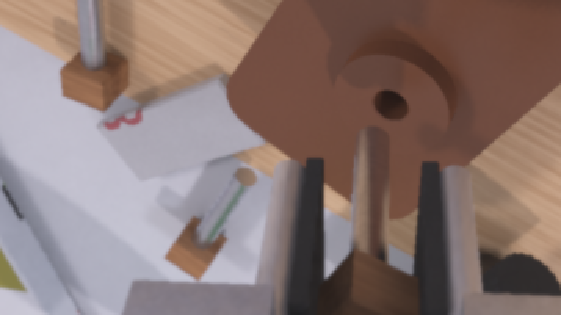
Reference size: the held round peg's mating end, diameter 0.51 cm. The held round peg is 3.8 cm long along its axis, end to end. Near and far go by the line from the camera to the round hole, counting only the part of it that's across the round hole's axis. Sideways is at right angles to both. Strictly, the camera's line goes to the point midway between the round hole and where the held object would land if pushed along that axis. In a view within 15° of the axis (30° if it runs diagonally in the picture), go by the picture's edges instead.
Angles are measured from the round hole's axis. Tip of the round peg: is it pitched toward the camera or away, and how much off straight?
Away, 9°
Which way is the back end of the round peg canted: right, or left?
It's canted right.
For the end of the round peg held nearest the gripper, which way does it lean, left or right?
right
